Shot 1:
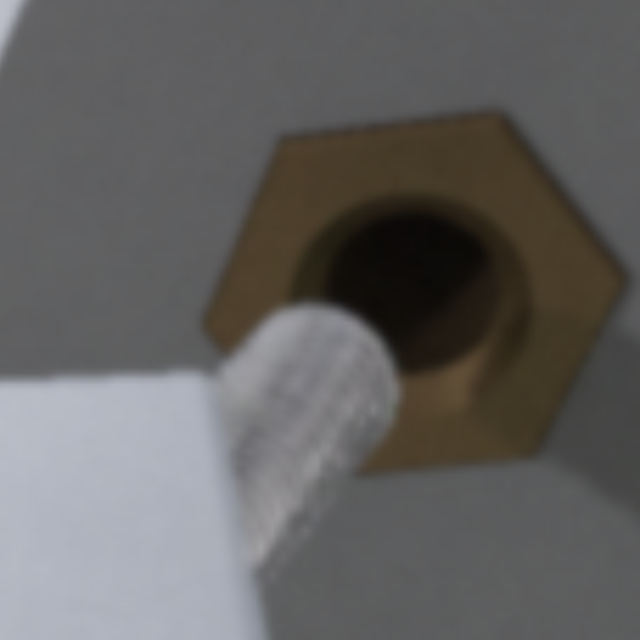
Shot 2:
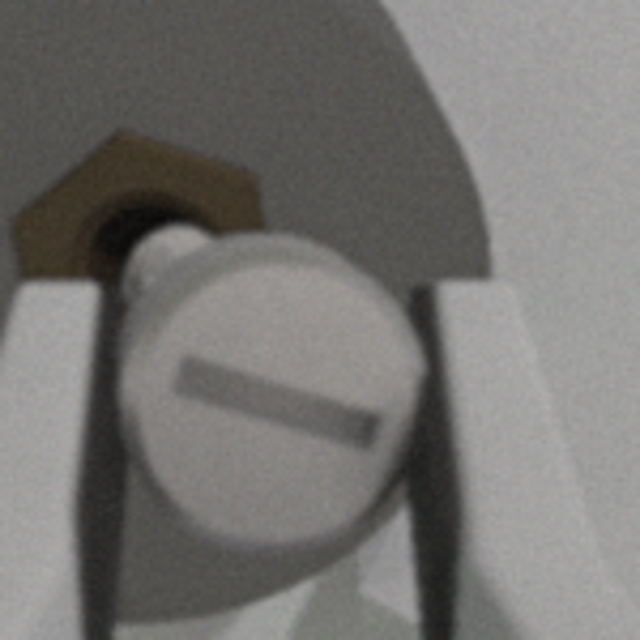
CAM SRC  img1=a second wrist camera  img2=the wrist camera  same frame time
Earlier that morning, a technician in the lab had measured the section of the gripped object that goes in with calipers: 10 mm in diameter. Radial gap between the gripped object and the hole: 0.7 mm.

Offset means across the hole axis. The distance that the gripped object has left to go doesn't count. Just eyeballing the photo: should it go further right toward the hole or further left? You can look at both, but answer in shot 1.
It should go further right.
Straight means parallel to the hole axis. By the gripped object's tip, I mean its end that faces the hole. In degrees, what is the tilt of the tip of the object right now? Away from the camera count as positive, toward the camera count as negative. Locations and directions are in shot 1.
+3.1°
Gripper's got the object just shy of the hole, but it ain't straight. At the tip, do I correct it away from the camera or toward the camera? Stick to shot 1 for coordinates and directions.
Toward
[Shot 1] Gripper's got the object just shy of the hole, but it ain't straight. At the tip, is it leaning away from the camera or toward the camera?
Away
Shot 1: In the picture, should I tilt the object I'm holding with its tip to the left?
Yes
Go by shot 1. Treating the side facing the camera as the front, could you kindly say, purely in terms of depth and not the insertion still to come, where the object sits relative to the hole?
In front of it
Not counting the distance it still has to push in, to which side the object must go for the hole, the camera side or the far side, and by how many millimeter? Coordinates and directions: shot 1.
To the far side, 2.1 mm.
